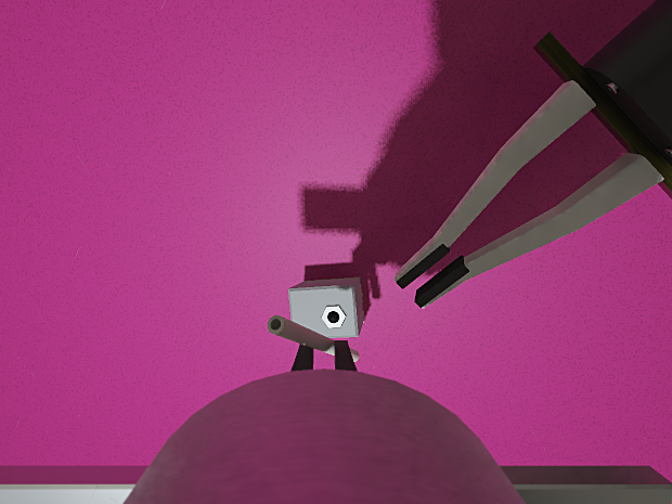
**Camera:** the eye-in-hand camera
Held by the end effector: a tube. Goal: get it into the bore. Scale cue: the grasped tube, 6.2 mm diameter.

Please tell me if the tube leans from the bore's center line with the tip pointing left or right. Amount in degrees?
right, 12°

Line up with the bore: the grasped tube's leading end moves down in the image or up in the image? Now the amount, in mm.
up, 13.6 mm

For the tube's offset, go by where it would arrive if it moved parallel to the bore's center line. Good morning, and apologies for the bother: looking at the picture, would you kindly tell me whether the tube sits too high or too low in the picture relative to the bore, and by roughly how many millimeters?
Too low, by 13.6 mm

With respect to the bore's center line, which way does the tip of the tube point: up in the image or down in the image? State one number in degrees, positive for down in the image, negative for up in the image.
22

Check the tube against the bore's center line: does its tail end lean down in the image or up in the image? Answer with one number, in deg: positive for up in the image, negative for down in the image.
22

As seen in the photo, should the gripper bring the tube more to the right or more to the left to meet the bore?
It should bring it more to the left.

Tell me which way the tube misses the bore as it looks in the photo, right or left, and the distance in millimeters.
Right, 14.8 millimeters

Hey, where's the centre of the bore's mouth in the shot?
[333, 317]

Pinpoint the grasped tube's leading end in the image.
[353, 355]

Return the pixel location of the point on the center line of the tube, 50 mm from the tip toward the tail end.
[317, 341]

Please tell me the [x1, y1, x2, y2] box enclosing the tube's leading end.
[347, 349, 359, 362]

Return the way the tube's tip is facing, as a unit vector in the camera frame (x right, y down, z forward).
[0.35, 0.31, 0.88]

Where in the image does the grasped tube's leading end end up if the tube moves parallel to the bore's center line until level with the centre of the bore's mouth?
[358, 341]
